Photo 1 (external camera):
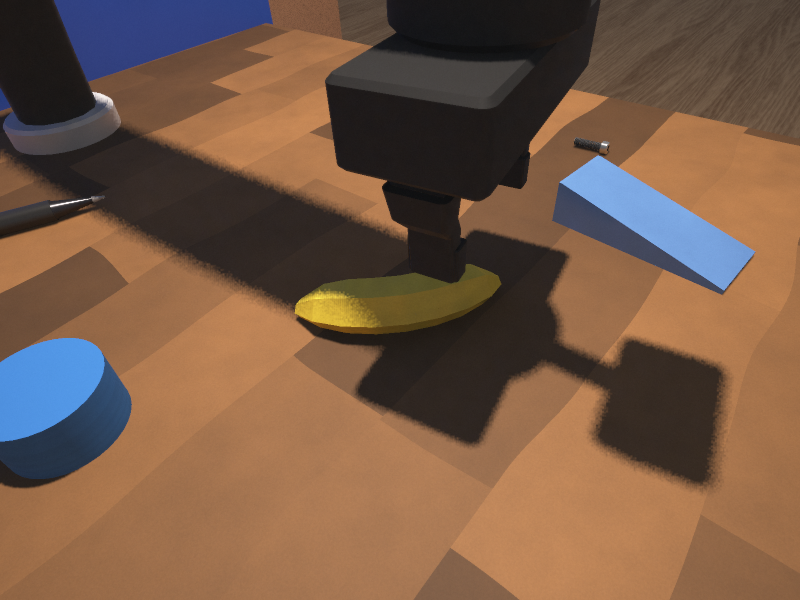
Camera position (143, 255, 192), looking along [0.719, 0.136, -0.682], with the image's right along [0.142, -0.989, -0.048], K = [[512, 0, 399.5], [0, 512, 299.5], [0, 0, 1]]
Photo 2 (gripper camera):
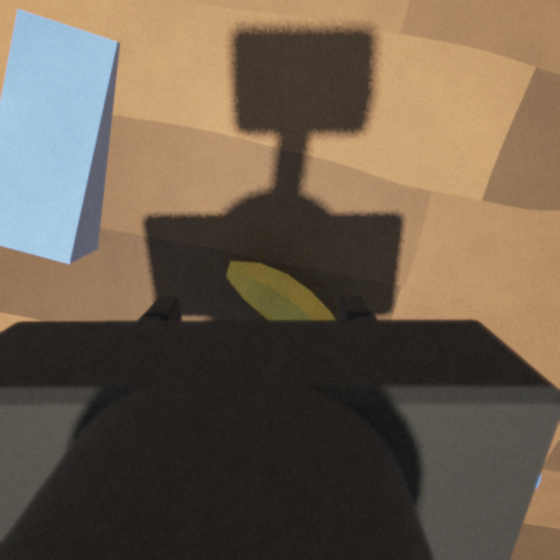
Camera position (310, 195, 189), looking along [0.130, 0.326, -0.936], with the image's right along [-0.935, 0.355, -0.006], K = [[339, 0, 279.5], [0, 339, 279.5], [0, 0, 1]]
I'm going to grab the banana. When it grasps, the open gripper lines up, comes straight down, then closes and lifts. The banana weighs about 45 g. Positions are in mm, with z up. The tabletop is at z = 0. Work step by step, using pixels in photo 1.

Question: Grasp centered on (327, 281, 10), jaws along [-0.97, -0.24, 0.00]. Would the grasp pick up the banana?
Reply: Open fingertips: (408, 268) and (425, 363)
Their height above the table: 10 mm
Way in: clear.
The fingers overlap it by 16 mm from their tips.
Width at the pads: 30 mm
Once gripped, the pads press on it head-on.
Weight: about 45 g
Center of mass: (401, 300), 7 mm horizontally from the middle of where it's gripped
The pads can hold that.
Answer: Yes
